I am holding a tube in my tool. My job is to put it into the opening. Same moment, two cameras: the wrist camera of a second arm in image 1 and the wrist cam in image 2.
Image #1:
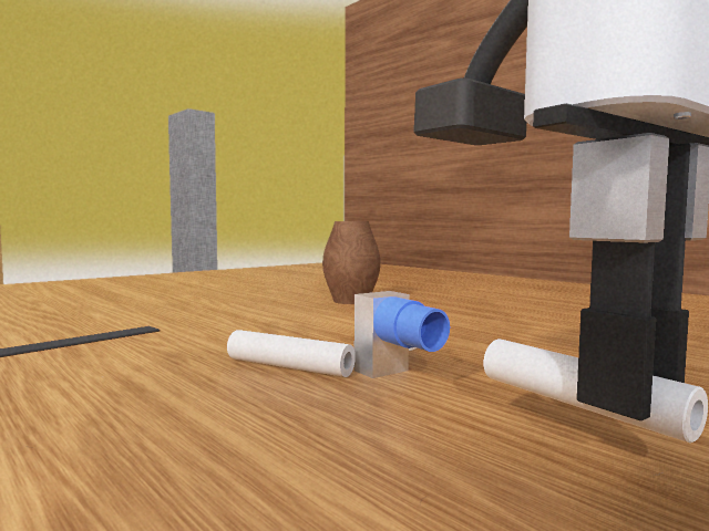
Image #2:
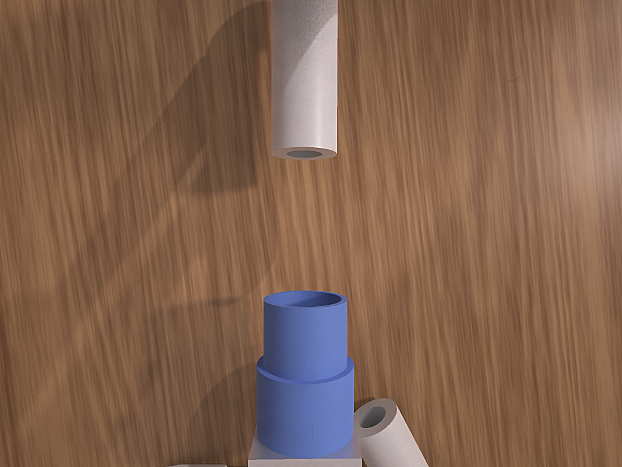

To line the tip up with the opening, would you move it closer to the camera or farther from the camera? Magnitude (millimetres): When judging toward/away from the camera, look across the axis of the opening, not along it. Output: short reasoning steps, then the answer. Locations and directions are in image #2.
Image #2: tip at (304, 154), opening at (305, 298)
Image #1: tip at (497, 359), opening at (434, 330)
Let g be the gap along the axis, d the offset away from image #2's camera, and s the offset to the right in image #2
s ≈ -0.5 mm
In image #2 it looks 44.6 mm out along the axis: 0.98 g + 0.21 d = 44.6
In image #1 it looks 6.3 mm across the axis (down is positive): 0.96 d + 0.29 s = 6.3
Solving: g = 44.1 mm, d = 6.7 mm
=> Closer, 6.7 mm
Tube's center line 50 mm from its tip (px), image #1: (592, 385)
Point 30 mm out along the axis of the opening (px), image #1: (475, 340)
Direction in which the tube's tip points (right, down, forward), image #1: [-0.58, -0.08, 0.81]
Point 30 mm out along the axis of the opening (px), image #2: (305, 197)
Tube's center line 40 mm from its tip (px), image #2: (304, 25)
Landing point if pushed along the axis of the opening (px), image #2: (303, 293)
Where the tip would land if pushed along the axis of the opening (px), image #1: (435, 341)
